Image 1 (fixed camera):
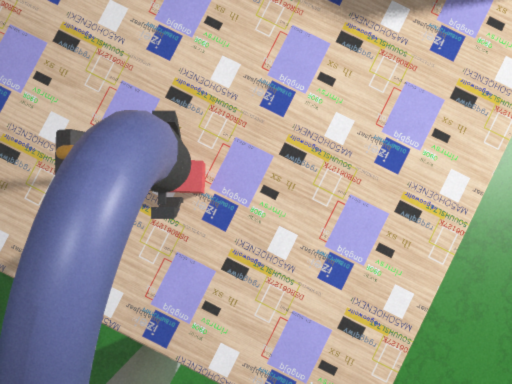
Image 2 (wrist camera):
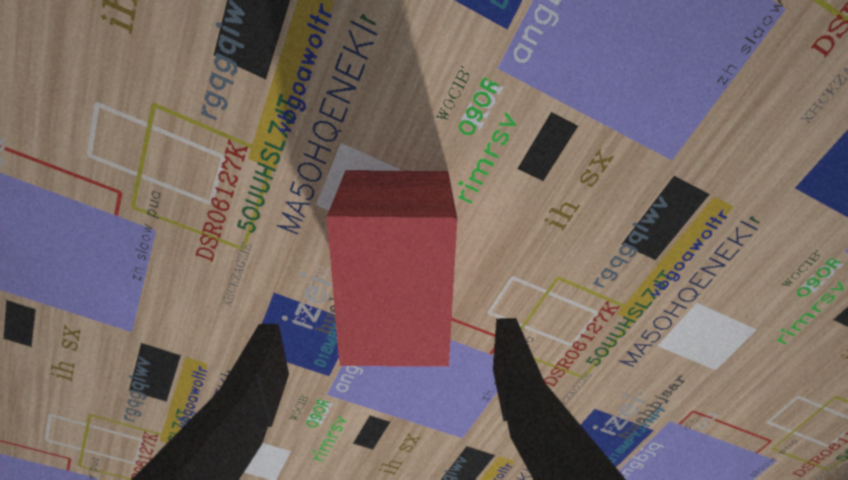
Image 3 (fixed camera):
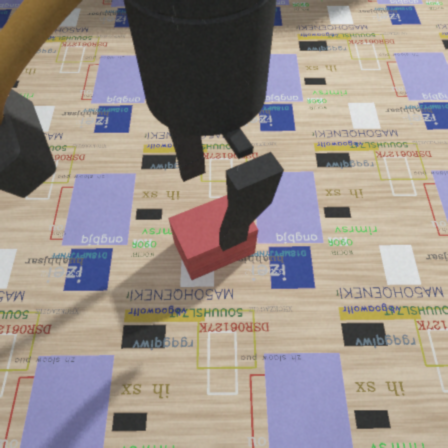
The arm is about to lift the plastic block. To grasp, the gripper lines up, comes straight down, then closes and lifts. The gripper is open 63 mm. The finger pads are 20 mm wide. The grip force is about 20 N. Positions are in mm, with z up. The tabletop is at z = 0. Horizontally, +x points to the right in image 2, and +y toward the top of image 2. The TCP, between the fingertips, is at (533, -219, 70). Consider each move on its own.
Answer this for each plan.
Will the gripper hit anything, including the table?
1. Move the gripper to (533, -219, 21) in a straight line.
No
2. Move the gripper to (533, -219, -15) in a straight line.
Yes
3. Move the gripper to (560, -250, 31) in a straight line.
Yes
